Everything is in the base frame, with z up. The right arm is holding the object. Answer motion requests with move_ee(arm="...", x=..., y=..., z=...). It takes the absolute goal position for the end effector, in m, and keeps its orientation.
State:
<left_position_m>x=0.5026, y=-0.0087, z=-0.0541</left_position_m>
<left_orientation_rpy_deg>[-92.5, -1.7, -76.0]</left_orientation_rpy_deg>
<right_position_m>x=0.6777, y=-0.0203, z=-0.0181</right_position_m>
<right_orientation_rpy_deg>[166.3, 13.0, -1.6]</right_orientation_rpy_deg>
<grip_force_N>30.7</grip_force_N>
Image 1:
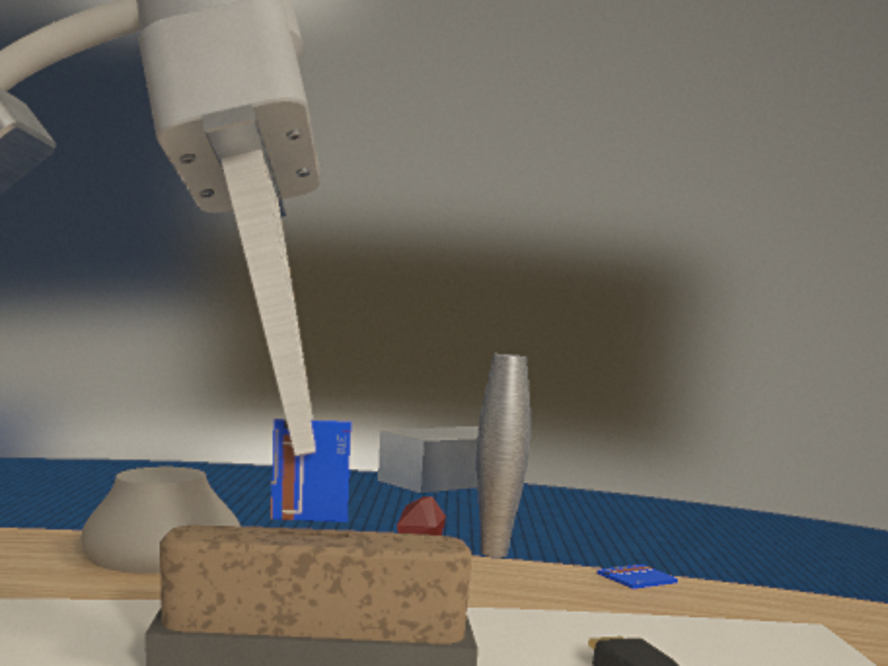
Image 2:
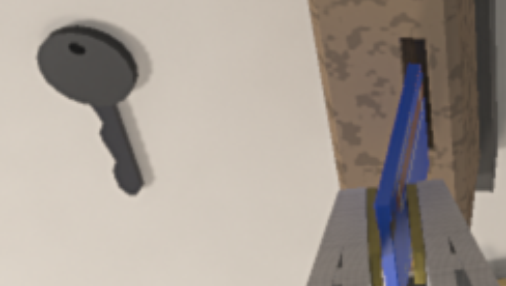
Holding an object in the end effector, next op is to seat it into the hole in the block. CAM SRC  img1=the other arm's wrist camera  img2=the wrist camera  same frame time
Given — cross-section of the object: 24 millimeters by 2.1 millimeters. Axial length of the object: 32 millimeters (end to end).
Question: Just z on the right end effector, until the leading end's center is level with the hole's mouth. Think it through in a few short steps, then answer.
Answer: Now at x=0.6777, y=-0.0203, z=-0.0181
Move by x=0.0000, y=0.0000, z=-0.0042
x: 0.6777 + 0.0000 = 0.6777
y: -0.0203 + 0.0000 = -0.0203
z: -0.0181 - 0.0042 = -0.0223
Answer: move_ee(arm="right", x=0.6777, y=-0.0203, z=-0.0223)
